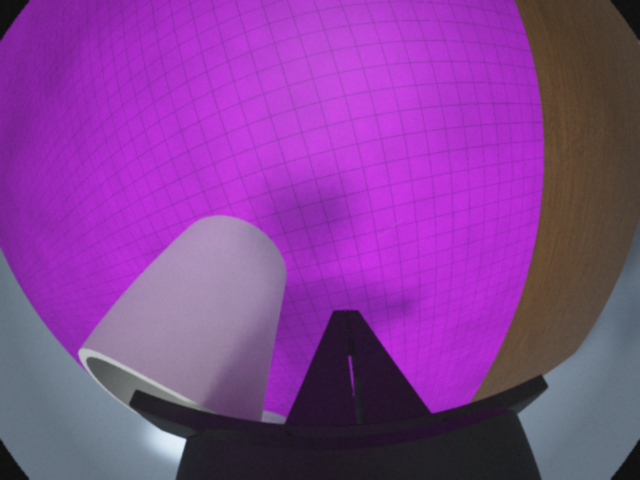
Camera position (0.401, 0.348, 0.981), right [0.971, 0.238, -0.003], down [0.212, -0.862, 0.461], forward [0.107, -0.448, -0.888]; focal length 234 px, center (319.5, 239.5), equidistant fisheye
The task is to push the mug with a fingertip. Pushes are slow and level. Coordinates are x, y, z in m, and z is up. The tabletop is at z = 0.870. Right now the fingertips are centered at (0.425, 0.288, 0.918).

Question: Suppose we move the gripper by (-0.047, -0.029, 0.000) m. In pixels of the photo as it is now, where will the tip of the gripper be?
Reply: (222, 335)

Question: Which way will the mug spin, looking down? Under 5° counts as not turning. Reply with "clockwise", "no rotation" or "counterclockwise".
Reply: no rotation

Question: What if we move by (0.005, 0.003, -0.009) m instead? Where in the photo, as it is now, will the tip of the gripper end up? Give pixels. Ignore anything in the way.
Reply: (357, 296)
